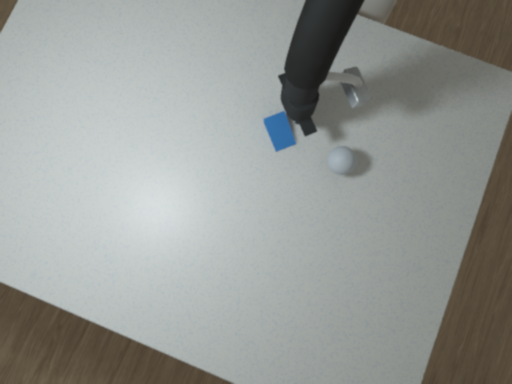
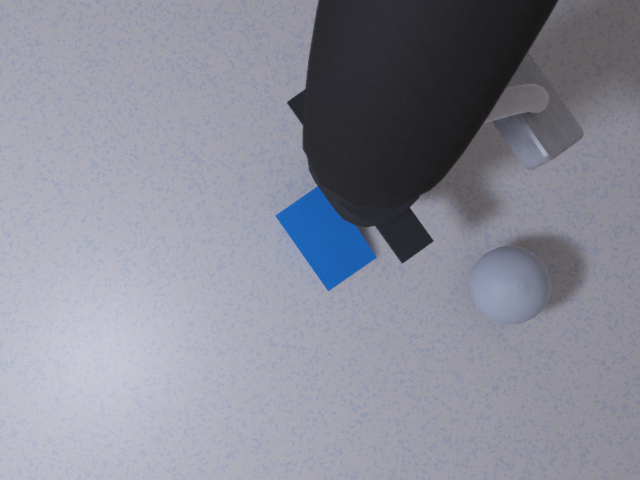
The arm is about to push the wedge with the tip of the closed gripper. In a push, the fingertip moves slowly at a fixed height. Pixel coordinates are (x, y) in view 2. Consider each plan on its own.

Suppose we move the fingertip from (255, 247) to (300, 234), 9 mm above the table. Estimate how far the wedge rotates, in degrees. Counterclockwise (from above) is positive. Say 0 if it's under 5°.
0

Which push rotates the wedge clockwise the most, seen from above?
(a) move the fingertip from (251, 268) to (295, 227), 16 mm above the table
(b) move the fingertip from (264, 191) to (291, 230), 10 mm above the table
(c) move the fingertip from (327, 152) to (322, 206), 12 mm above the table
(a)

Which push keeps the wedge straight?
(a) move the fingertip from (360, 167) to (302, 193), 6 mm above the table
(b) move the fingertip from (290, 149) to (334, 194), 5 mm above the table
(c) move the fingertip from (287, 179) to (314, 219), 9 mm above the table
(c)
